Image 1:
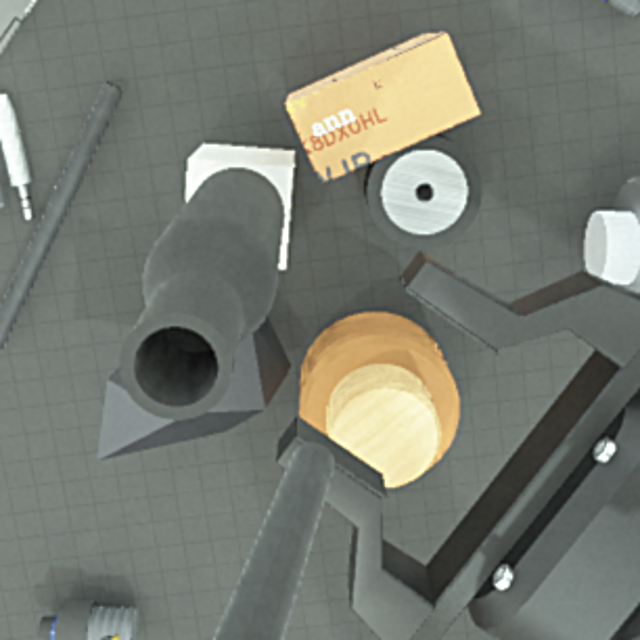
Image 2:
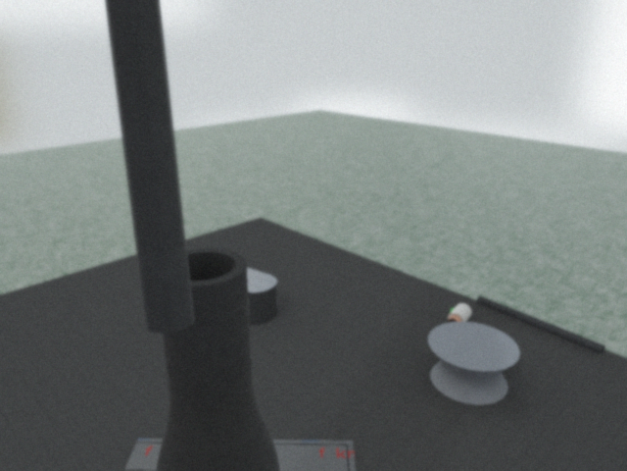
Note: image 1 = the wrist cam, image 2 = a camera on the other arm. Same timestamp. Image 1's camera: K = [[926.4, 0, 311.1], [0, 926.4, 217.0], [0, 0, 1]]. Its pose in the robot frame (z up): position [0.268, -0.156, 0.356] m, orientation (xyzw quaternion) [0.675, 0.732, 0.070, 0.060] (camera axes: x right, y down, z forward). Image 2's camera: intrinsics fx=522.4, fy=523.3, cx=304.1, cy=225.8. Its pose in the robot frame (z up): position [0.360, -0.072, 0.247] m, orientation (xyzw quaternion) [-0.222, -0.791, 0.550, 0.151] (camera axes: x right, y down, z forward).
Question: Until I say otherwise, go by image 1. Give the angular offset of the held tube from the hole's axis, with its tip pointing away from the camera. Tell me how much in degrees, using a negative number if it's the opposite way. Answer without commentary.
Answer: 1
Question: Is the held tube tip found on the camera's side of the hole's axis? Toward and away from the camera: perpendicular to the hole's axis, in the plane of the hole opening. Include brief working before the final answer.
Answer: Image 1: tip at (312, 463), hole at (176, 366)
Image 2: tip at (170, 323), hole at (201, 265)
Let g be the gap along the axis, d the offset away from image 1's camera, and s the offset to the right in image 1
s ≈ 26.8 mm
In image 1 it looks 7.1 mm out along the axis: 0.36 g + 0.91 d - 0.21 s = 7.1
In image 2 it looks -9.1 mm out along the axis: 0.91 g - 0.1 d - 0.4 s = -9.1
Solving: g = 3.2 mm, d = 12.7 mm
Answer: No
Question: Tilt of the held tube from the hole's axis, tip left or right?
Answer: Right
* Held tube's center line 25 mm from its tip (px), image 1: (289, 528)
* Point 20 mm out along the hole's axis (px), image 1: (158, 410)
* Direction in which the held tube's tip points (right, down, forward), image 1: [0.15, -0.14, 0.98]
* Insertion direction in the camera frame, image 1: [-0.01, -0.18, 0.98]
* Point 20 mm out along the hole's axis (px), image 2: (194, 177)
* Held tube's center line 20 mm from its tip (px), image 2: (156, 204)
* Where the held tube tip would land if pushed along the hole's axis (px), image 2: (171, 339)
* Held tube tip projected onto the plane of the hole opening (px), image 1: (312, 455)
